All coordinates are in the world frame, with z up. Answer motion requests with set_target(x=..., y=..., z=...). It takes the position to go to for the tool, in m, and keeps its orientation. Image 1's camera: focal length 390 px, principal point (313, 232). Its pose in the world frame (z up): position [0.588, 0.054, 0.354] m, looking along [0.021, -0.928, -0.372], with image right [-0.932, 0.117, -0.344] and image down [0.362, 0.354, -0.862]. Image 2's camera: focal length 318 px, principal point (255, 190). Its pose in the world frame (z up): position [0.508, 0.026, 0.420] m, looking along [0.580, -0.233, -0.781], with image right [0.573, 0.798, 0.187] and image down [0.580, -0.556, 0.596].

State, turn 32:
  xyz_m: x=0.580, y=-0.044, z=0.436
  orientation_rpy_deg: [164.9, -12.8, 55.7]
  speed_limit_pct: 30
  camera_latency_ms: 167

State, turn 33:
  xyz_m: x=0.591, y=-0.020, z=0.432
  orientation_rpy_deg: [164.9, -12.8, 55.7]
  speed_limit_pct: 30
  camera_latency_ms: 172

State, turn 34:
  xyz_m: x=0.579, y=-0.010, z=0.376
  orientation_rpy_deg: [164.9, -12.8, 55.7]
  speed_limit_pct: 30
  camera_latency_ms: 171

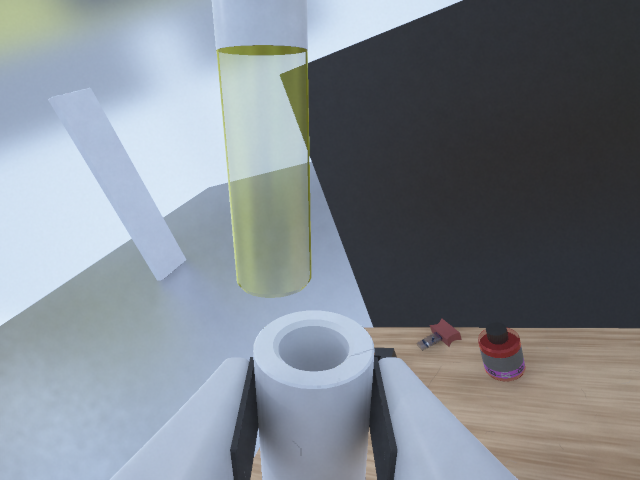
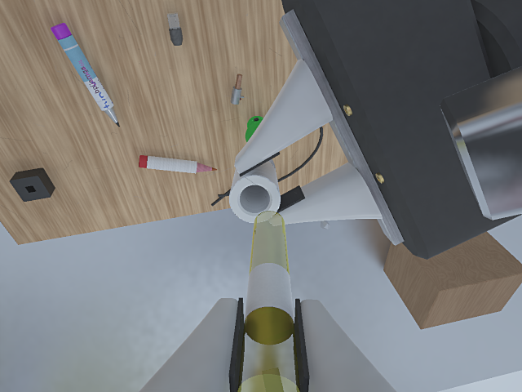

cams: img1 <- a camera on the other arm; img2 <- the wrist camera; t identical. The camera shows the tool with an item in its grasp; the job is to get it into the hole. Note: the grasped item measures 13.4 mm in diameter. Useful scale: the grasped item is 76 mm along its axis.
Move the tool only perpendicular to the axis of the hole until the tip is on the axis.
set_target(x=0.572, y=-0.013, z=0.373)
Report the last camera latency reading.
171 ms
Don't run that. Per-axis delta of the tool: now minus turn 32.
x=-0.001, y=0.034, z=-0.060
